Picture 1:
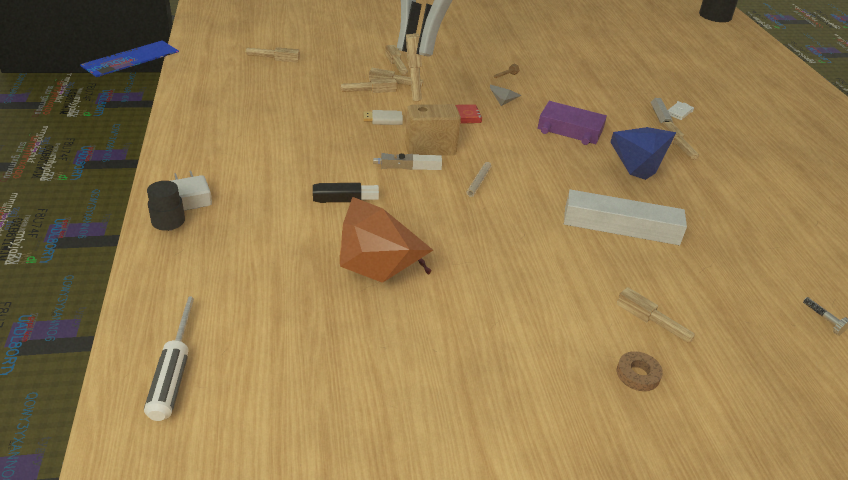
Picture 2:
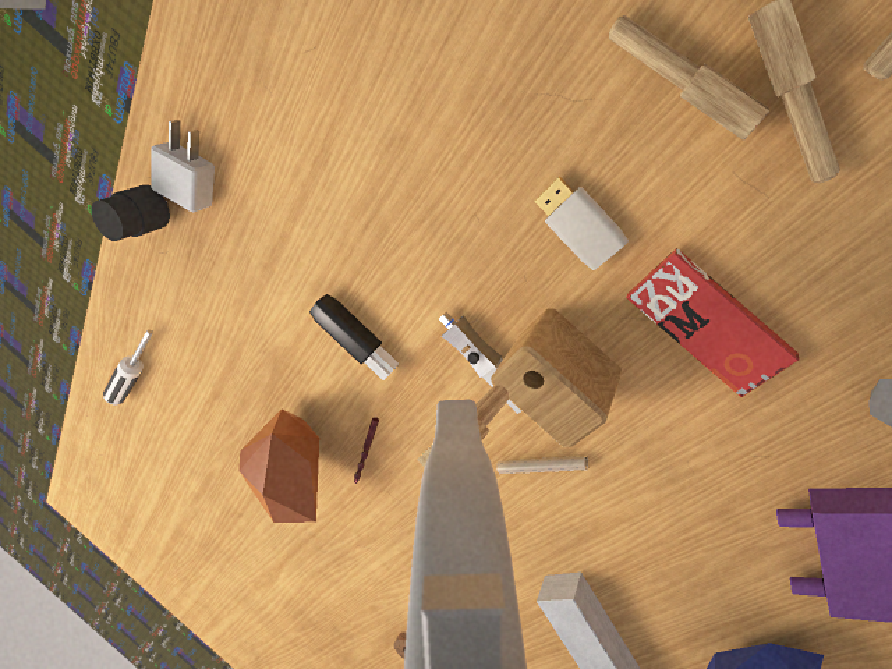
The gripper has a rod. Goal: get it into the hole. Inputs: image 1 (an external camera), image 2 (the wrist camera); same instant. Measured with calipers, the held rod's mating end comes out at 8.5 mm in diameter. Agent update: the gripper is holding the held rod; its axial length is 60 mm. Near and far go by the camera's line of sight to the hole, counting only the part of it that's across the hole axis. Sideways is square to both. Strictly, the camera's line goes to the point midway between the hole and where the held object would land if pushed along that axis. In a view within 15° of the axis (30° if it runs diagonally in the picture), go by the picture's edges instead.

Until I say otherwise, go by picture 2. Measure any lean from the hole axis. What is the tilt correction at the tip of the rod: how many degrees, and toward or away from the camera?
8.7° toward the camera
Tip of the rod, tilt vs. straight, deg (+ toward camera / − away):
-8.7°
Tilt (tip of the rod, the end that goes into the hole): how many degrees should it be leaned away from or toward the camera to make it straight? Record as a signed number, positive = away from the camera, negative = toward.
-8.7°
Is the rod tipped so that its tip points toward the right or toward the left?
Its tip points toward the right.
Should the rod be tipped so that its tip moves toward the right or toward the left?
Its tip should move toward the left.
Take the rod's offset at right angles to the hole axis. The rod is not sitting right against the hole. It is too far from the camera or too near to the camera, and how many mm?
Too far from the camera, by 5.1 mm.
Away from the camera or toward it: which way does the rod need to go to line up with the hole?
toward
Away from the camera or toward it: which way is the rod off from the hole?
away
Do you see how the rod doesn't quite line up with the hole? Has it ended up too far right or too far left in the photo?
It's ended up too far left.
